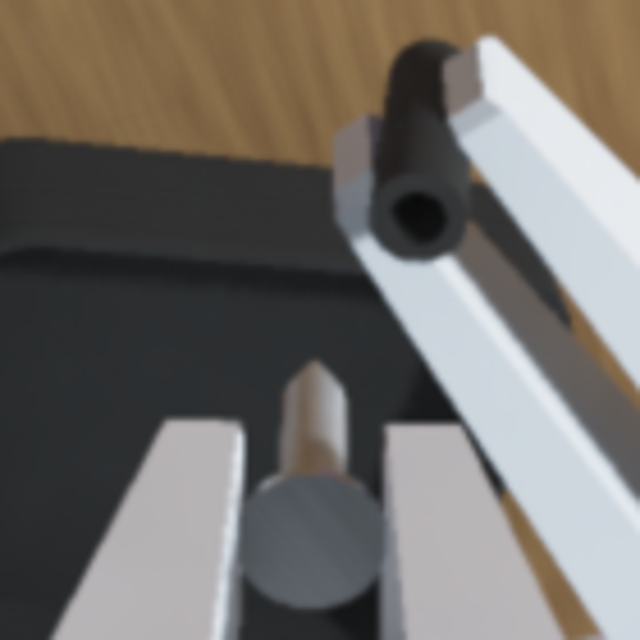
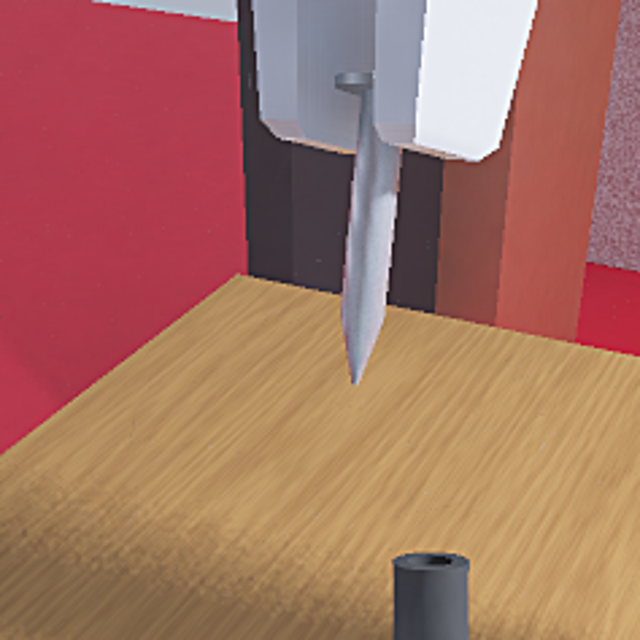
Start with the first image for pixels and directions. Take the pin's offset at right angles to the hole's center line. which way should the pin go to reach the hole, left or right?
right
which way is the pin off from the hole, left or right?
left
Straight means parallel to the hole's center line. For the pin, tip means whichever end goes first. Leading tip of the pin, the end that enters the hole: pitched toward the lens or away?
Away
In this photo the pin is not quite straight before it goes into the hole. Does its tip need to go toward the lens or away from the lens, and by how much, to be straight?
Toward the lens, 6°
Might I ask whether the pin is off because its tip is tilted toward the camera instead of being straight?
No
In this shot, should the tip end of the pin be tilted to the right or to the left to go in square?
It should be tilted to the right.
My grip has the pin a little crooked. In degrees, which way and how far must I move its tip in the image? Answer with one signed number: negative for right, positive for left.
-4°
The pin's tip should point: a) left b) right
b
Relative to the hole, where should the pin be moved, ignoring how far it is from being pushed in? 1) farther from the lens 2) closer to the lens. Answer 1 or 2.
2
